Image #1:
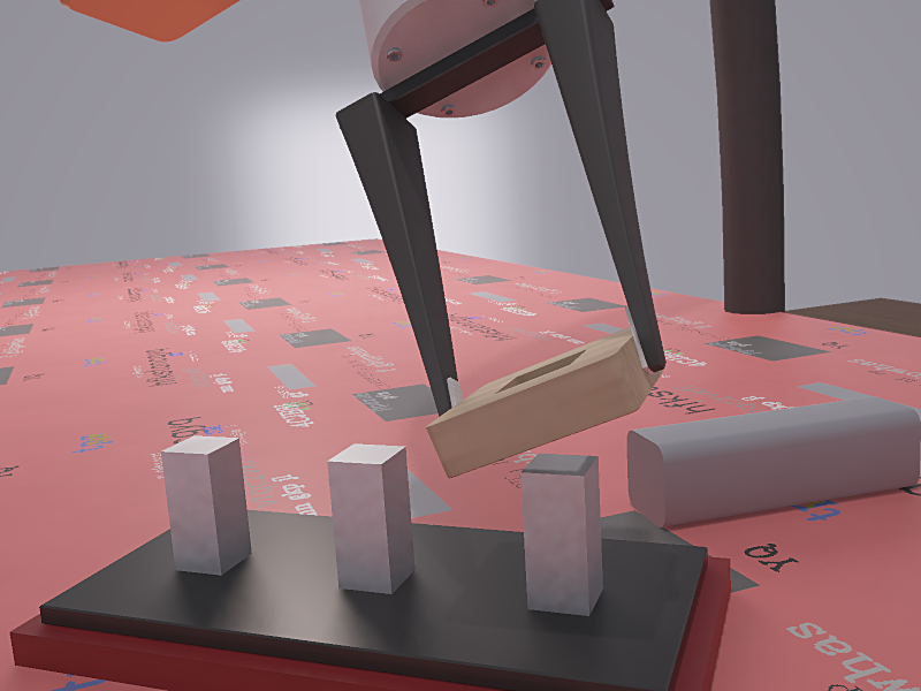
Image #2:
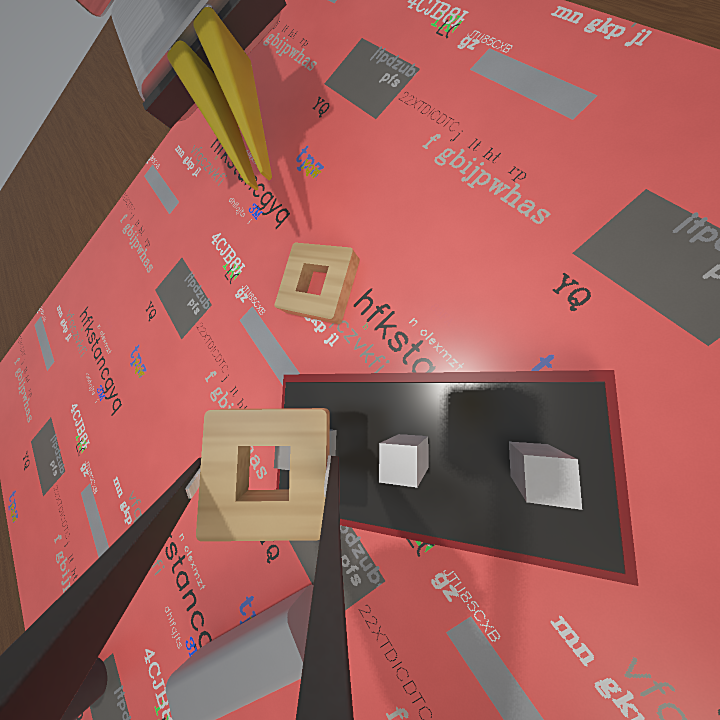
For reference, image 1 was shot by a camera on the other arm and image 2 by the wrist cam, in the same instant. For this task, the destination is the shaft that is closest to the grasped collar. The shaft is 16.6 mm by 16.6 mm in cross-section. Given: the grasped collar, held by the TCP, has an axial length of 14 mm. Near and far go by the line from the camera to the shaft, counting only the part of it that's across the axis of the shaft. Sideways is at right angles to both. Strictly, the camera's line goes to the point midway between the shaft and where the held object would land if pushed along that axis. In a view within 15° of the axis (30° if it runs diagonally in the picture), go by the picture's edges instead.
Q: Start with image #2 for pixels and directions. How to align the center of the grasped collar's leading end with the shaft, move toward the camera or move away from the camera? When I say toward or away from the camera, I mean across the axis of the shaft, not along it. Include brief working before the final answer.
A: Image #2: leading end at [273, 464], shaft at [288, 452]
Image #1: leading end at [562, 420], shaft at [560, 464]
Let g be the gap along the axis, d the offset away from image #2's camera, and s the offset downward in image #2
s ≈ 3.4 mm
In image #2 it looks 7.5 mm out along the axis: 0.59 g + 0.81 d - 0.02 s = 7.5
In image #1 it looks 11.5 mm out along the axis: 0.95 g + 0.02 d + 0.31 s = 11.5
Solving: g = 11.0 mm, d = 1.4 mm
=> Toward
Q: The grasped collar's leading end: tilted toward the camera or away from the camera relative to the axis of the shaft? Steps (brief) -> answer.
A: Leading end at [273, 464]
10 mm back along its center line: [266, 470]
If it were straight, that would be at [258, 469]
The difference has a component of 6.6 px toward the camera
At about 1.91 px/mm, that's 6.6 / 1.91 = 3.5 mm
Its back end leans asin(3.5 / 10) = 20° that way, so its leading end points away from the camera
=> Away
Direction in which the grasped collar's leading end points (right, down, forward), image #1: [0.40, 0.92, 0.03]
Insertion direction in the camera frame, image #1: [0.06, 0.98, 0.19]
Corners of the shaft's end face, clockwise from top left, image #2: [275, 434], [303, 437], [301, 471], [273, 468]
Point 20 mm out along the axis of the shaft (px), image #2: [260, 460]
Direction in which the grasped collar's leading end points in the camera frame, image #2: [-0.01, 0.14, 0.99]
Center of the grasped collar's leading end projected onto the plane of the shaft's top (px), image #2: [287, 460]
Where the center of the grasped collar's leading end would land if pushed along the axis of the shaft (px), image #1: [564, 459]
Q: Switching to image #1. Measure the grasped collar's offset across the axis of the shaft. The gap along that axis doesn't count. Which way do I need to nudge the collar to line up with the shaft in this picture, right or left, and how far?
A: Left, 1.1 mm
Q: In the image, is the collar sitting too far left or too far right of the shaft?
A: Right
